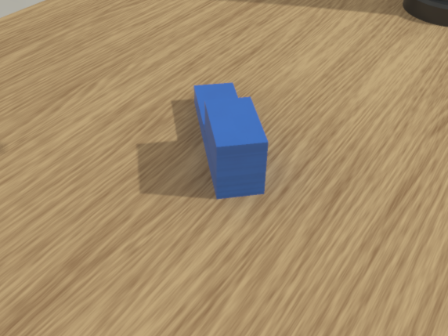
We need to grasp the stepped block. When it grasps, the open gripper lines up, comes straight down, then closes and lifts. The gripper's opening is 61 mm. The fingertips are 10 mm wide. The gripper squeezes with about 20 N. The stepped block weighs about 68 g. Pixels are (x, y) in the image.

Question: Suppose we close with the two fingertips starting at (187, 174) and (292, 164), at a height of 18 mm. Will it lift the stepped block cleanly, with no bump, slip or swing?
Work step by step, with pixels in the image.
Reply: Way in: clear.
The fingers overlap it by 20 mm from their tips.
Width at the pads: 27 mm
Once gripped, the pads press on it head-on.
Weight: about 68 g
Center of mass: (228, 135), 38 mm horizontally from the middle of where it's gripped
The pads can hold that.
Answer: Yes.
